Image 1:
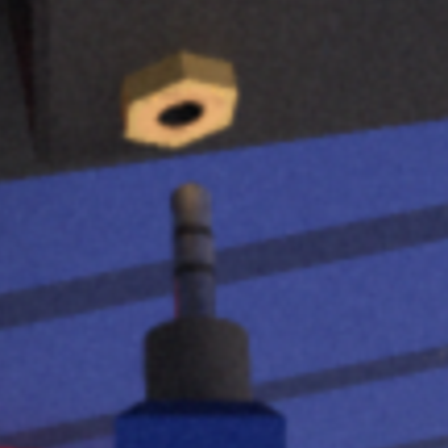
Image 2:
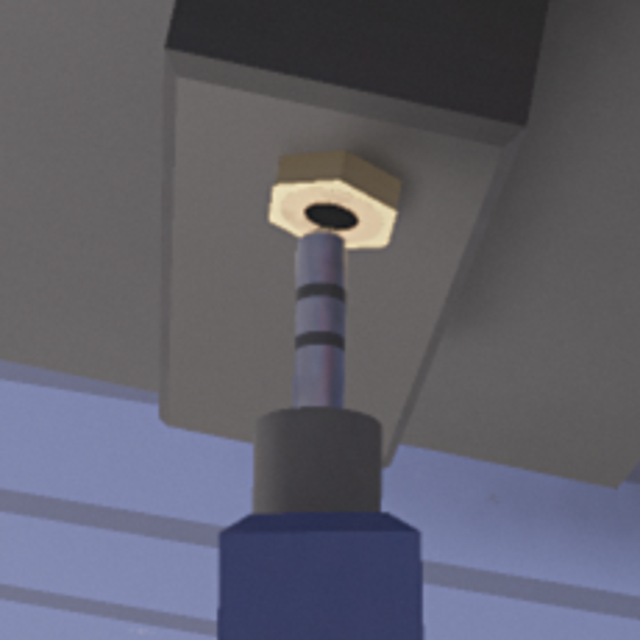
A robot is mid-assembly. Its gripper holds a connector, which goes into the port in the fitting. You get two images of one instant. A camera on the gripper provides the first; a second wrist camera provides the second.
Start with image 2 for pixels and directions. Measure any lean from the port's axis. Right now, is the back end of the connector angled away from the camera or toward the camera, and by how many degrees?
Away from the camera, 3 degrees
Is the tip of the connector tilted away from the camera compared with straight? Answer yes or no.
no
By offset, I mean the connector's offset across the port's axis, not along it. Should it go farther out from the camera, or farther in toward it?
Farther out from the camera, 5.1 mm.
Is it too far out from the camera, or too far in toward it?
Too far in toward the camera, 5.1 mm.
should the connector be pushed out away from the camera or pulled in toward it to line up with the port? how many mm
pushed out away from the camera, 5.1 mm
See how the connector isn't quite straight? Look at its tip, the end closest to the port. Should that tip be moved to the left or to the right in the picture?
Right
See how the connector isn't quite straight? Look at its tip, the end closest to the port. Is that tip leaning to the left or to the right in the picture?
Left
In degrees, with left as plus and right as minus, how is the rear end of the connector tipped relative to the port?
-10°
